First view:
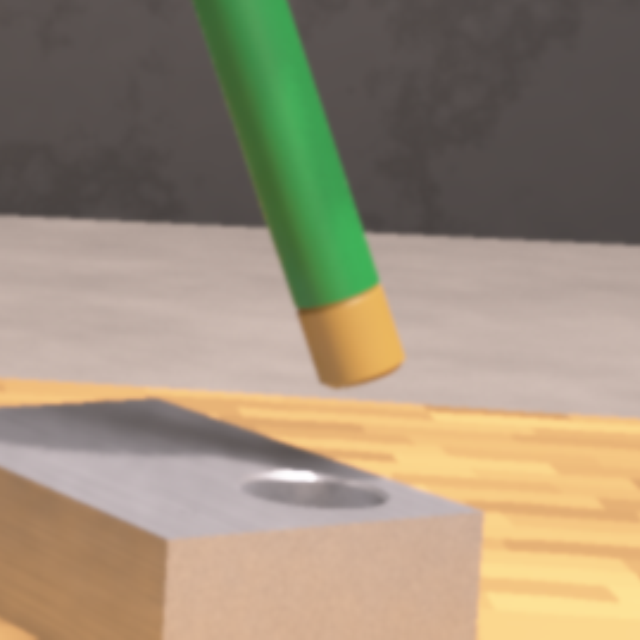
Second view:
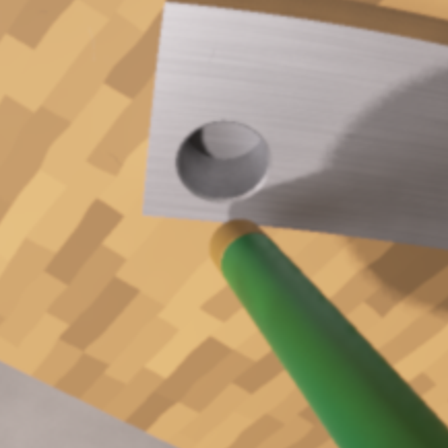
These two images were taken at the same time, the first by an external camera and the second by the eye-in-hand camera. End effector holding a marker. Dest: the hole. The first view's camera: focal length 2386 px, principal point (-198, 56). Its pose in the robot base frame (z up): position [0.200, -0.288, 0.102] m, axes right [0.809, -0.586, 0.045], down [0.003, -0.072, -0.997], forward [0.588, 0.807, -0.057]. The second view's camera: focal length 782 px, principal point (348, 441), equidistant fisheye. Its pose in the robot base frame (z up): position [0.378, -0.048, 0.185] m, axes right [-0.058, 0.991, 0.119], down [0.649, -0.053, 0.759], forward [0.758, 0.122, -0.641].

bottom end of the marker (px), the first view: (364, 375)
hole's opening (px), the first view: (311, 490)
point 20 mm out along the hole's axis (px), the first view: (319, 354)
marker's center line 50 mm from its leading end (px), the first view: (259, 60)
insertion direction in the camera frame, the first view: [-0.05, 1.00, 0.06]
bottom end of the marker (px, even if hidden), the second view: (236, 245)
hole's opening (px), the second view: (223, 163)
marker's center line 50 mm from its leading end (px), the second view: (305, 330)
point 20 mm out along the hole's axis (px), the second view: (223, 207)
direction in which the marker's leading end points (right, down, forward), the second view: [-0.36, -0.51, 0.78]
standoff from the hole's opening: 15.6 mm
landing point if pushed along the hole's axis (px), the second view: (236, 209)
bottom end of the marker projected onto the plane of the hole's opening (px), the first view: (358, 477)
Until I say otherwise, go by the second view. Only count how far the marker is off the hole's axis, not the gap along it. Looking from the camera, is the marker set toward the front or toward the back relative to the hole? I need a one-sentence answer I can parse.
It is set toward the back.
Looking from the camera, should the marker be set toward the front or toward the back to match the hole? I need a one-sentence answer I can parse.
It should be set toward the front.
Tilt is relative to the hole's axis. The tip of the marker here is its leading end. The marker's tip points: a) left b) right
a
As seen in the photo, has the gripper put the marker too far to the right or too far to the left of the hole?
It has put it too far to the right.
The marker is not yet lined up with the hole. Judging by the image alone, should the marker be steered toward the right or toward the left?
Toward the left
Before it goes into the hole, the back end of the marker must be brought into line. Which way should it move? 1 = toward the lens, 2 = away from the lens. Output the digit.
2
